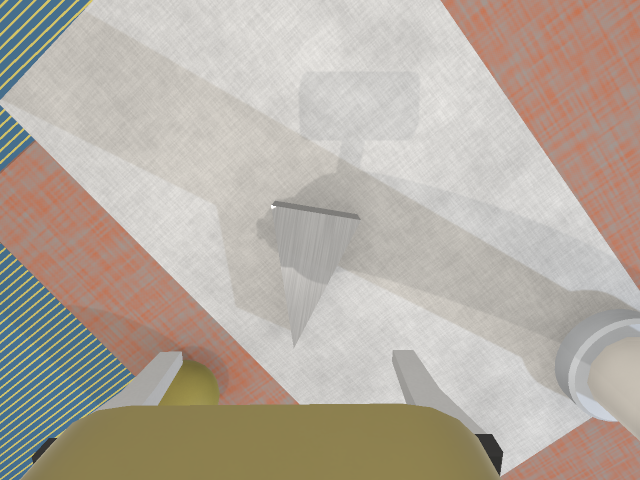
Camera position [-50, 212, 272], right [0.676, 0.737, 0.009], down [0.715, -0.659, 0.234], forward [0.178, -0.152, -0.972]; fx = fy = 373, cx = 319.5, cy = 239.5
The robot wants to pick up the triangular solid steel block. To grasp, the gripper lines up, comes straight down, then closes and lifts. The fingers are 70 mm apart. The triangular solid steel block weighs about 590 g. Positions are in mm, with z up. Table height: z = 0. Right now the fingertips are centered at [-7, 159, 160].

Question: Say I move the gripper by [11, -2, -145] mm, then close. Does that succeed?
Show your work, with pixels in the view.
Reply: Open fingertips: [262, 259] and [359, 259]
Their height above the table: 15 mm
Way in: clear.
The fingers overlap it by 9 mm from their tips.
Width at the pads: 41 mm
Once gripped, the pads press on it about 15° from head-on.
Weight: about 590 g
Center of mass: [308, 255], 2 mm horizontally from the middle of where it's gripped
The pads can hold that.
Answer: Yes.

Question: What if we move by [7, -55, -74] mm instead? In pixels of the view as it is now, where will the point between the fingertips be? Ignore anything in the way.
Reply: [234, 352]

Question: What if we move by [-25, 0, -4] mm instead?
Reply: [237, 301]

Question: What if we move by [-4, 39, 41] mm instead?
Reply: [392, 334]

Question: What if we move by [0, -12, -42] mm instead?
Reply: [275, 322]

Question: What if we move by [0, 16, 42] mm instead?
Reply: [325, 413]

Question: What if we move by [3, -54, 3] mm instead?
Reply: [180, 460]

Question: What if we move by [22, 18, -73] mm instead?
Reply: [352, 288]

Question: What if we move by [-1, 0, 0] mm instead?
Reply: [285, 354]
